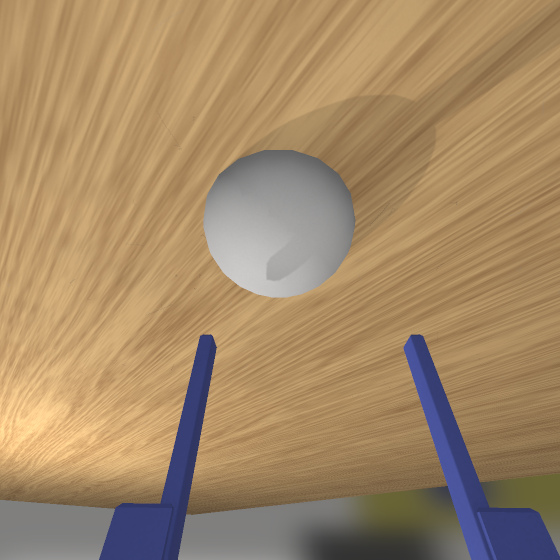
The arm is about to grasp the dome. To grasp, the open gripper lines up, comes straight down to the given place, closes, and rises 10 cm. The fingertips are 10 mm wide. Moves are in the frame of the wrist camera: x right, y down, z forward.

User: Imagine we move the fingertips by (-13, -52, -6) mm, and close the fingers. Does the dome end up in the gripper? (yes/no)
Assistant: no

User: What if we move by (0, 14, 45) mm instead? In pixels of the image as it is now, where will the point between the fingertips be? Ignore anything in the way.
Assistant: (301, 346)
